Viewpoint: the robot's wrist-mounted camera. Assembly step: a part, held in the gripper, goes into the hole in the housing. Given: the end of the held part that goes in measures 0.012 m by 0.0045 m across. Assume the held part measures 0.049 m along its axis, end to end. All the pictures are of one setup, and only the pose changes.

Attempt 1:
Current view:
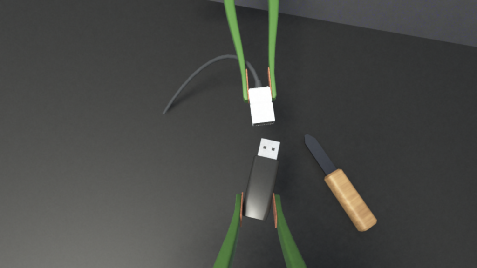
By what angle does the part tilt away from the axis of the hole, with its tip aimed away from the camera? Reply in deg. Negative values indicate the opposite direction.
+7
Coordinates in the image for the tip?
(270, 141)
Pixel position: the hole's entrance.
(263, 123)
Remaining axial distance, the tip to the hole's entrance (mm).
14.0 mm

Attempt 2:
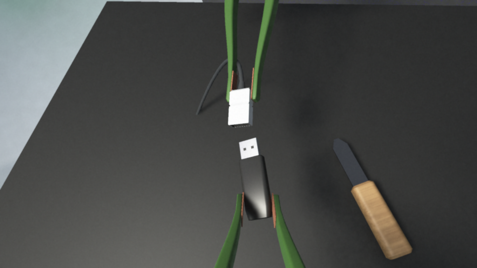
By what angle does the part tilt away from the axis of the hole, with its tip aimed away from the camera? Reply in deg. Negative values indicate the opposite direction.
+5
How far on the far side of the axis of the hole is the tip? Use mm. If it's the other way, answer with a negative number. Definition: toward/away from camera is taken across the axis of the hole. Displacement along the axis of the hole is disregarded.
-2.1
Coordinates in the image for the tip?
(248, 140)
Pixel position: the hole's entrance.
(240, 125)
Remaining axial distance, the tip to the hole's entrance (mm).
10.9 mm

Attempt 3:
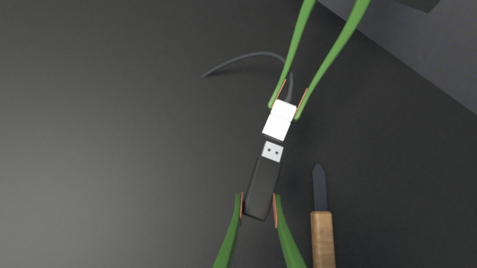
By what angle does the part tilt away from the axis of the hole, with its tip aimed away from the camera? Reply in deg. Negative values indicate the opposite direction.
+17
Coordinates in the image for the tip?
(274, 145)
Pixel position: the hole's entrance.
(272, 137)
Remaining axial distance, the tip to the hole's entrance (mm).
4.2 mm

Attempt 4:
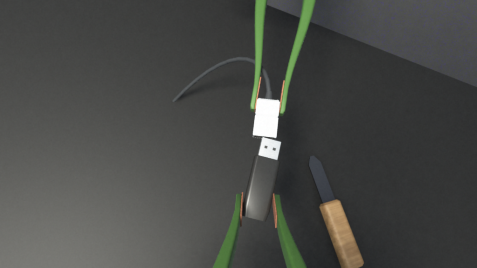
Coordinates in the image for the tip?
(271, 140)
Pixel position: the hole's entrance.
(264, 137)
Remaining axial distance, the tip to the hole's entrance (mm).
1.4 mm

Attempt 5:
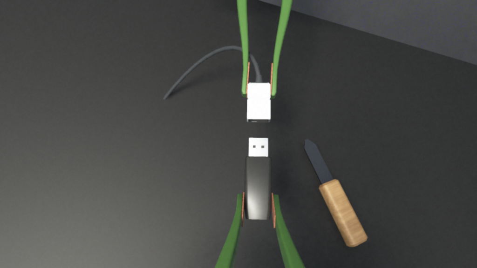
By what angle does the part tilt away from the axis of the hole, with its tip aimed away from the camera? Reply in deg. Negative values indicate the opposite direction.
0
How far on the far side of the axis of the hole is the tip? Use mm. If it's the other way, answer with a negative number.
0.0
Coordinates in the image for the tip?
(258, 138)
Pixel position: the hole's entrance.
(258, 120)
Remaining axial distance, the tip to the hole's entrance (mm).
12.0 mm

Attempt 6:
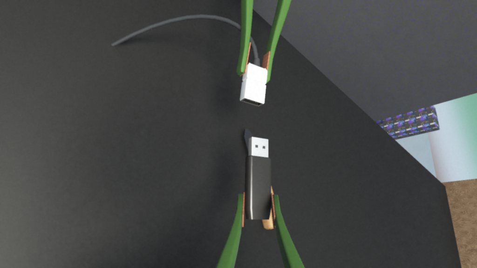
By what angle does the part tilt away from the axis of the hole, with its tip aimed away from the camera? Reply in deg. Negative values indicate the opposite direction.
0
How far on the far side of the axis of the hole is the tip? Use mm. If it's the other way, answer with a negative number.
+0.3
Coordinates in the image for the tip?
(258, 138)
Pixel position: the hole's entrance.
(251, 102)
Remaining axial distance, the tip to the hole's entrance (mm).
23.9 mm

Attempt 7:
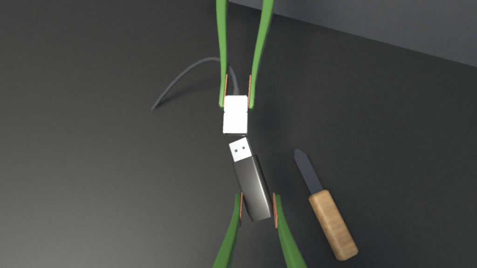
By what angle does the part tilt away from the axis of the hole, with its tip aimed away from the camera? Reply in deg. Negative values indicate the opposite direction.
-3
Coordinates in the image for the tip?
(238, 140)
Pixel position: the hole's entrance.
(235, 134)
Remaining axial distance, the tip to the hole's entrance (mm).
4.3 mm

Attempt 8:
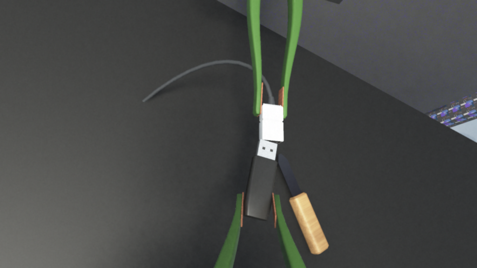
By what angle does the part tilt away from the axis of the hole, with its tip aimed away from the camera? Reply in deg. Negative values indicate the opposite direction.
+11
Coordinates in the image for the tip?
(267, 142)
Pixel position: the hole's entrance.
(271, 141)
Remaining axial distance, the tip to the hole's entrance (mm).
1.6 mm
